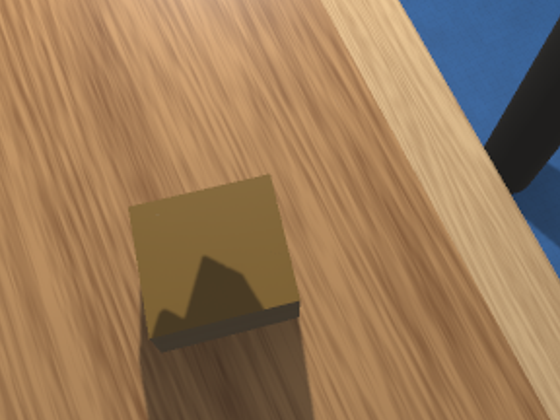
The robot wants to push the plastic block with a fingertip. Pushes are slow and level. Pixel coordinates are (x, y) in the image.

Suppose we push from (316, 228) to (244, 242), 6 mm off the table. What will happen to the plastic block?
It slides, and turns counterclockwise by about 30° (seen from above).
